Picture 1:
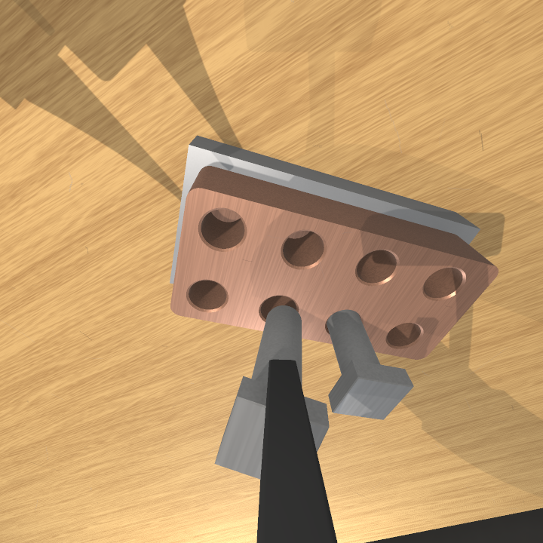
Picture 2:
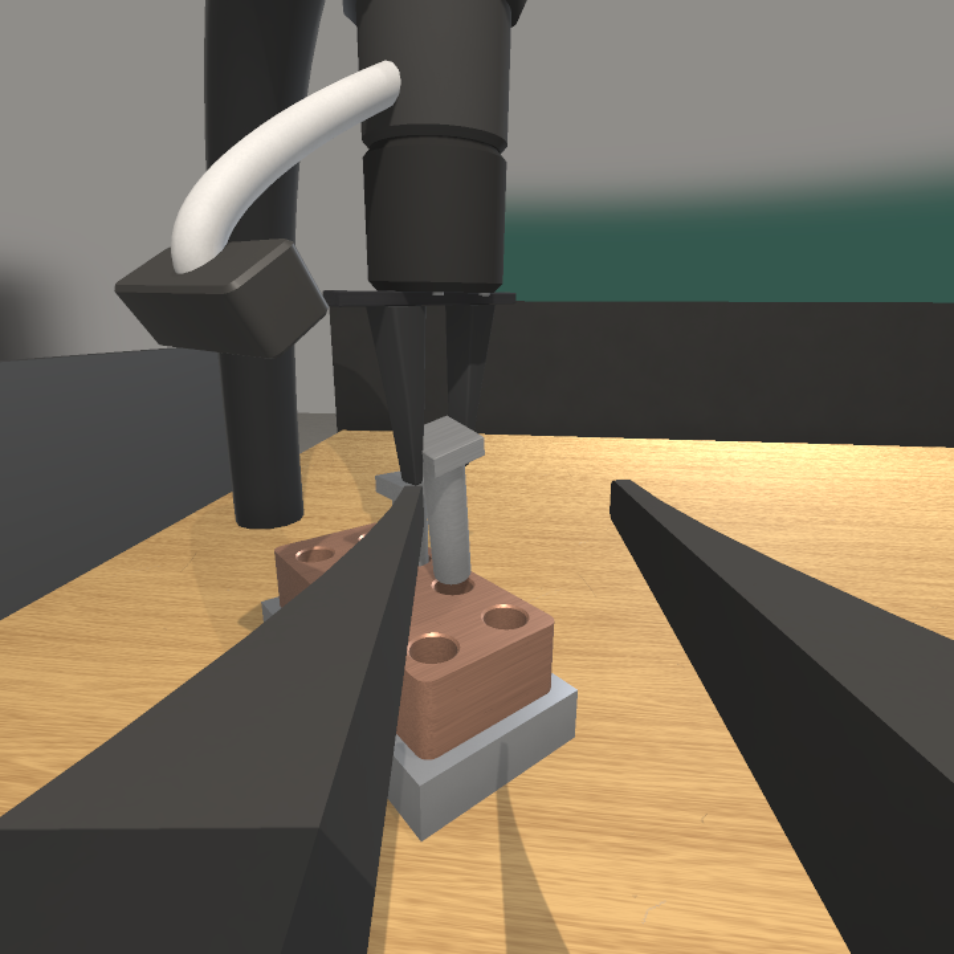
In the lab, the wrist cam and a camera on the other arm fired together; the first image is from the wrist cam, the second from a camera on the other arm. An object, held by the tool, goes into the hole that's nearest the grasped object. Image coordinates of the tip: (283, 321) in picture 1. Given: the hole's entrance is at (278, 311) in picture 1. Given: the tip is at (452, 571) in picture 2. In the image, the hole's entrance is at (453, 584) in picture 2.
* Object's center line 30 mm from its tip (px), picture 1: (280, 346)
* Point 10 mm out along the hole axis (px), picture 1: (279, 321)
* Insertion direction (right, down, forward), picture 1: [-0.03, -0.56, 0.83]
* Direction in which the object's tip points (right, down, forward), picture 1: [0.12, -0.30, 0.95]
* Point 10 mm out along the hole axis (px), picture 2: (453, 569)
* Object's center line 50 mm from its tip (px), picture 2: (446, 505)
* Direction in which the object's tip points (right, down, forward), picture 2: [0.04, 0.82, 0.57]
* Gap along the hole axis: 7.0 mm
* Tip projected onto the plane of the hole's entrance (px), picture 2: (452, 581)
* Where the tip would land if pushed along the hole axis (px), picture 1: (282, 314)
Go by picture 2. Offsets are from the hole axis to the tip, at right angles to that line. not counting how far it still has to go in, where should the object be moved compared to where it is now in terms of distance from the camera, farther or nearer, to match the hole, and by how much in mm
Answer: nearer, 4.0 mm
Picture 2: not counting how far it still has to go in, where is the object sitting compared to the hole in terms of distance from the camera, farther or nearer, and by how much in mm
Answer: farther, 4.0 mm
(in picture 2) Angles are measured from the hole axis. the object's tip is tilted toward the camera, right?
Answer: no
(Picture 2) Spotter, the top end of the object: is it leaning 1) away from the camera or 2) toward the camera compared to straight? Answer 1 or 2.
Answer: 2
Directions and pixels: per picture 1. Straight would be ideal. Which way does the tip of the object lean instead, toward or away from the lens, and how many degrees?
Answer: Away from the lens, 18°
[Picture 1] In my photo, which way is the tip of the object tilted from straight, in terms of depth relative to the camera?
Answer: Away from the camera
